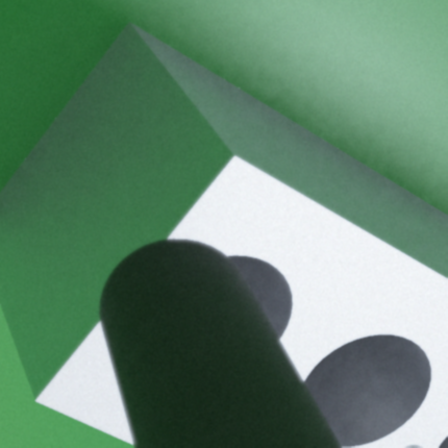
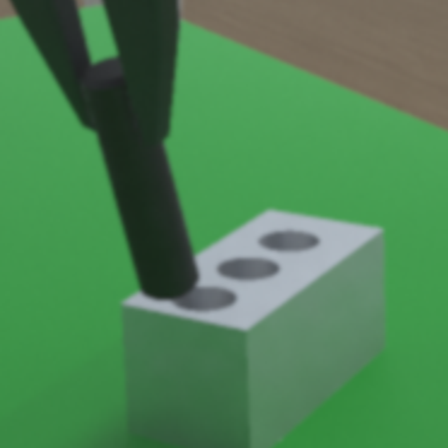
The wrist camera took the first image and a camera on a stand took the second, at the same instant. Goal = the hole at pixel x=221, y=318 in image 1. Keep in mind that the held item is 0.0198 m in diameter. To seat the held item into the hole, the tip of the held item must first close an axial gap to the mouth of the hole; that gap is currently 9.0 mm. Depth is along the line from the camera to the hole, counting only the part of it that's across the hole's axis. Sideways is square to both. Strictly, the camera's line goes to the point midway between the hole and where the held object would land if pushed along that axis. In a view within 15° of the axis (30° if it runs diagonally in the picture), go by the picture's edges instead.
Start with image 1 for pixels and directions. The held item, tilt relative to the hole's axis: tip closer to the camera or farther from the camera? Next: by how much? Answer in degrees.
Farther, 15°
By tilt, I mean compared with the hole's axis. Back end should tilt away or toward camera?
away
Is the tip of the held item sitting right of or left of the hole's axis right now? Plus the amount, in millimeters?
Left, 4.6 mm
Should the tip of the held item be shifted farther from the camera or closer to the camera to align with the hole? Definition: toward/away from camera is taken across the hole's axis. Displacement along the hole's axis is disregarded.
Farther
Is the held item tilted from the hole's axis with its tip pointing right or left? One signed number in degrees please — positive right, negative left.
+3
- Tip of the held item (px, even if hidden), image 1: (172, 302)
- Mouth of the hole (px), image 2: (203, 298)
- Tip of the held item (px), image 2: (171, 287)
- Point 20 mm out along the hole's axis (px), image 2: (201, 240)
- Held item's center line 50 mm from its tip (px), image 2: (133, 151)
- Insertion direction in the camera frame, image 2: [0.05, 0.98, 0.17]
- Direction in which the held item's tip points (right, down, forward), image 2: [0.25, 0.91, 0.34]
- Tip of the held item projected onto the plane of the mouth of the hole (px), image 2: (172, 313)
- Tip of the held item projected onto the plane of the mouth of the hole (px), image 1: (149, 263)
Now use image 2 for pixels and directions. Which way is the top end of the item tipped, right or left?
It's tipped left.
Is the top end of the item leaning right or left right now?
Left
